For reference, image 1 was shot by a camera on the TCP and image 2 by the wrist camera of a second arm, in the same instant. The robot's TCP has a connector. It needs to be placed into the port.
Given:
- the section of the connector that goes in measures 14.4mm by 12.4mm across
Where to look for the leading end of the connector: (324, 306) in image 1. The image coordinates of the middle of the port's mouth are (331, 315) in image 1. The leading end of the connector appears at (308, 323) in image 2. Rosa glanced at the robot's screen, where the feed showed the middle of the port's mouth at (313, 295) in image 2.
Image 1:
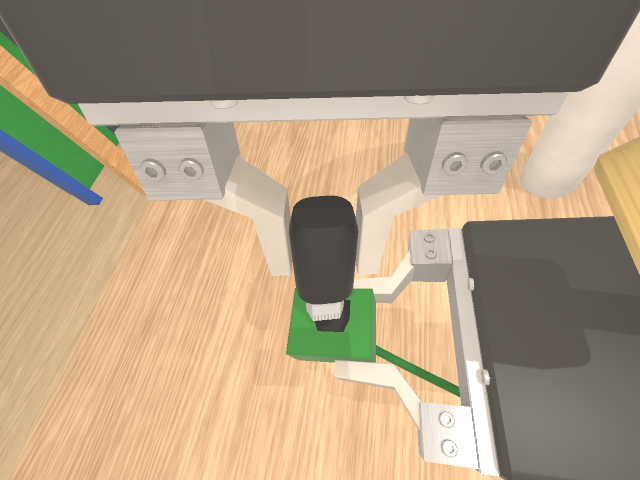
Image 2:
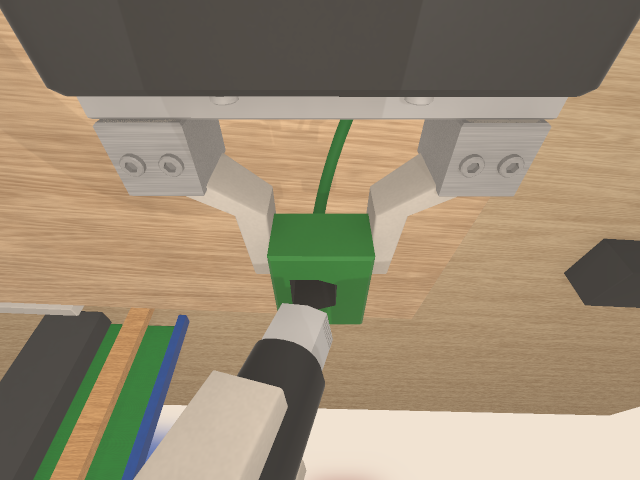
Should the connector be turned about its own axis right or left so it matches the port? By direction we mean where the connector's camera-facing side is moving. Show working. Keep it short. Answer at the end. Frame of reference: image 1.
Across its tip, its midline runs from (306, 307) to (343, 304)
Matched to the port, that would run from (306, 304) to (343, 307)
So it's rolled about 13° right
Answer: Left

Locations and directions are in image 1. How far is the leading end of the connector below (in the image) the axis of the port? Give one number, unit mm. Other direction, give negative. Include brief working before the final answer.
Tip at (324, 306), port at (331, 315)
Gap along the axis ≈ 8.5 mm
Pushed straight in, it lands at (329, 312)
Its miss has a component of 3.1 px toward the top of the picture
Scale that way ≈ 2.4 px/mm
Offset = 3.1 / 2.4 = 1.3 mm
Answer: -1.3

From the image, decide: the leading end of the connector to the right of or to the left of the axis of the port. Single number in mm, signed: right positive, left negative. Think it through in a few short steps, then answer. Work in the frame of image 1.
Tip at (324, 306), port at (331, 315)
Gap along the axis ≈ 8.5 mm
Pushed straight in, it lands at (329, 312)
Its miss has a component of 2.0 px left
Scale that way ≈ 2.38 px/mm
Offset = 2.0 / 2.38 = 0.8 mm
Answer: -0.8

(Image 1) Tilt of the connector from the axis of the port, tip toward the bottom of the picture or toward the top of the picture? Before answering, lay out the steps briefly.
Tip at (324, 306)
30 mm back along its center line: (323, 252)
If it were straight, that would be at (302, 277)
The difference has a component of 24.7 px toward the top of the picture
At about 2.9 px/mm, that's 24.7 / 2.9 = 8.5 mm
Its back end leans asin(8.5 / 30) = 16° that way, so its tip points toward the bottom of the picture
Answer: Down
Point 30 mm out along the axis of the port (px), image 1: (312, 290)
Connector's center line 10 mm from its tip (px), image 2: (295, 353)
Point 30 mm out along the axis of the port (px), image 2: (311, 407)
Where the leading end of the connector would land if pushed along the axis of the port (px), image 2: (309, 297)

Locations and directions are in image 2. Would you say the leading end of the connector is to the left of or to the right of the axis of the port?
Left

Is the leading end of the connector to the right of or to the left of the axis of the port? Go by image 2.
Left
